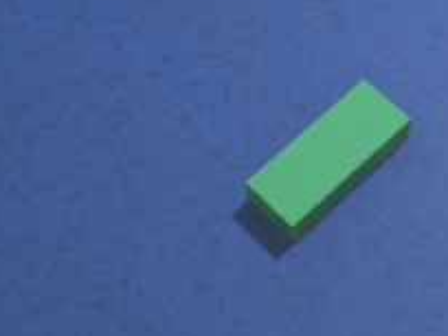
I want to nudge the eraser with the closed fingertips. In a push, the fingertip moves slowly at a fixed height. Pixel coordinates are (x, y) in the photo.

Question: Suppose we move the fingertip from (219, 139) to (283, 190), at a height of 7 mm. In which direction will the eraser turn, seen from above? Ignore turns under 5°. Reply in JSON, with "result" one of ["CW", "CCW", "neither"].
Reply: {"result": "CCW"}
